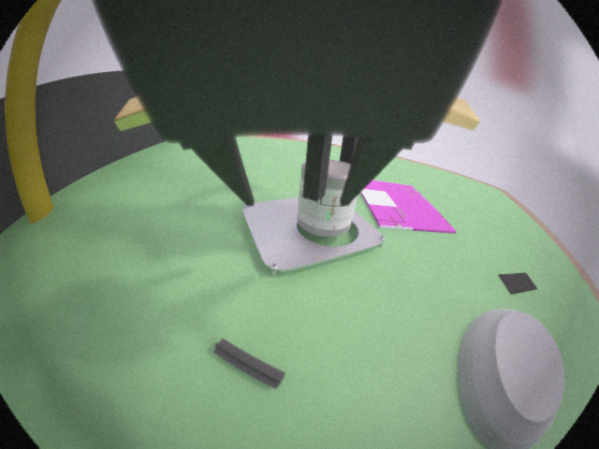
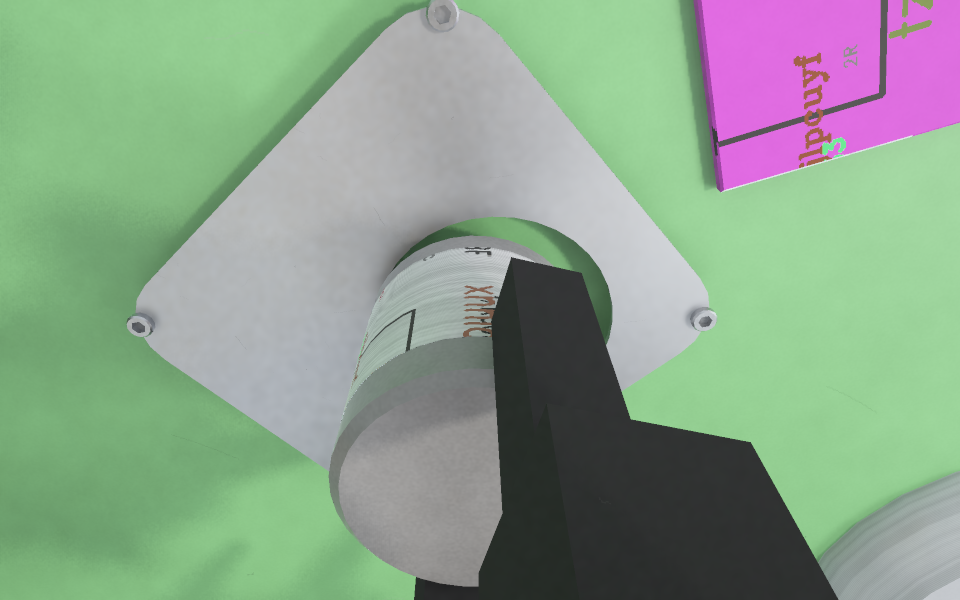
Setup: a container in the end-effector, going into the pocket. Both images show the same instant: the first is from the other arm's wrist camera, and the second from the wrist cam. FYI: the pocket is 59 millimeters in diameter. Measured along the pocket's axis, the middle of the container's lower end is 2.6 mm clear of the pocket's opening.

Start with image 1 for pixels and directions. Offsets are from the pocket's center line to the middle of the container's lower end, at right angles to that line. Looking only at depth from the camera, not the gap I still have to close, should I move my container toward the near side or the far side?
Toward the near side.
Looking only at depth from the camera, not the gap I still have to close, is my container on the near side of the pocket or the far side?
It's on the far side.
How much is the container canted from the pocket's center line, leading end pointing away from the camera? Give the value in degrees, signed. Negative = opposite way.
-1
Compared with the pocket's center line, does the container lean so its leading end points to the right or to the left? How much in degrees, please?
0 degrees
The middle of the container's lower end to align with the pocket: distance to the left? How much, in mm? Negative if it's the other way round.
-5
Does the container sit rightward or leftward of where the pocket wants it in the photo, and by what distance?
Leftward, 5 mm
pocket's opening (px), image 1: (328, 226)
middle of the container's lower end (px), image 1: (323, 222)
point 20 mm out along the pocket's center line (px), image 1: (331, 208)
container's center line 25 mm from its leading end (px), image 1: (327, 198)
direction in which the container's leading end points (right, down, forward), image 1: [-0.08, 0.85, 0.51]
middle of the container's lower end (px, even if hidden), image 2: (475, 327)
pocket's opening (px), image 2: (495, 325)
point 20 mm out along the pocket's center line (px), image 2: (498, 374)
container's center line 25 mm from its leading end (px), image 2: (476, 389)
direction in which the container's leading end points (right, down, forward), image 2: [-0.01, -0.49, 0.87]
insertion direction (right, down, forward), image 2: [-0.01, -0.51, 0.86]
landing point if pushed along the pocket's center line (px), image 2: (475, 321)
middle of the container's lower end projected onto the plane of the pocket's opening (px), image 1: (323, 225)
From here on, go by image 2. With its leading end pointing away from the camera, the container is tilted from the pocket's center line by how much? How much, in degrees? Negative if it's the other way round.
1
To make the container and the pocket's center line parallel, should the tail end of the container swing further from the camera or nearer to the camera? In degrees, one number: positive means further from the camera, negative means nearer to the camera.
1
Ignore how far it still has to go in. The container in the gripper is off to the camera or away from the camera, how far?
To the camera, 1 mm.
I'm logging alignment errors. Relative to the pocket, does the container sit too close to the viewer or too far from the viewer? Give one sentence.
It sits too close to the viewer.
